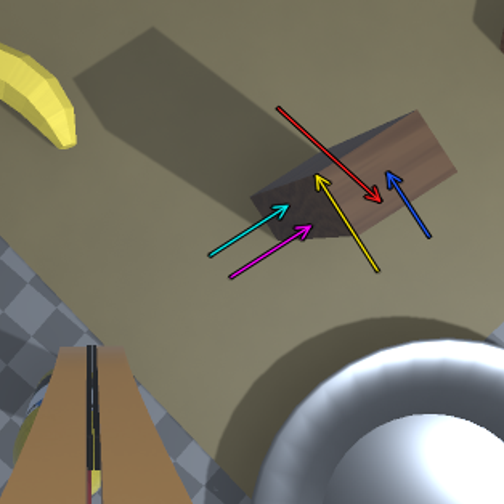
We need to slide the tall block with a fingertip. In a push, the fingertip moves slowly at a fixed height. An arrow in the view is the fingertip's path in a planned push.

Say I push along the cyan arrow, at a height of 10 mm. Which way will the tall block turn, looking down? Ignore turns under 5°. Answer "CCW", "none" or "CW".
none
